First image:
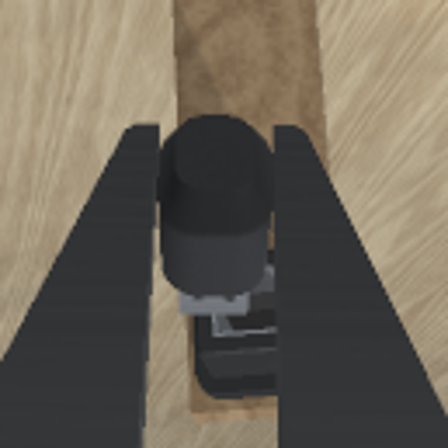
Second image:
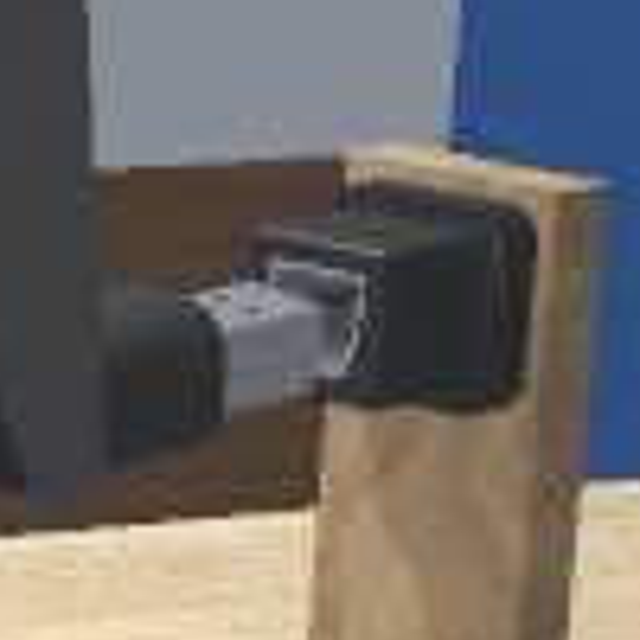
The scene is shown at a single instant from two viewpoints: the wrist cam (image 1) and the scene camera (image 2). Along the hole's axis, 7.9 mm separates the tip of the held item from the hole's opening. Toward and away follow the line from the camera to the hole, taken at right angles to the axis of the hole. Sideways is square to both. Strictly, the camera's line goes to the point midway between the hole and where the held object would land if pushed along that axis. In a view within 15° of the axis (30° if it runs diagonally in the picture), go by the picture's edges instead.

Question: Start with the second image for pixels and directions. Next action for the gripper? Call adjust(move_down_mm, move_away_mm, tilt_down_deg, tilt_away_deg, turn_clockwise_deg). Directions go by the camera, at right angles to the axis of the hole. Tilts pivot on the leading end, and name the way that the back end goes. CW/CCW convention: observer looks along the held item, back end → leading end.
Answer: adjust(-1.1, 3.1, -2, -9, -3)
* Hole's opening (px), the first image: [248, 300]
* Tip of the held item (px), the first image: [213, 285]
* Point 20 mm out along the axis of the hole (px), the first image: [228, 255]
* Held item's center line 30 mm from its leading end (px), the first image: [215, 181]
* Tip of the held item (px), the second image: [286, 338]
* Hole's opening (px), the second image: [312, 319]
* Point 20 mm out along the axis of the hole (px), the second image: [157, 349]
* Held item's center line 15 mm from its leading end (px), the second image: [147, 373]
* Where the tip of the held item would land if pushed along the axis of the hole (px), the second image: [346, 326]
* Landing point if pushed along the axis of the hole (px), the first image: [222, 302]
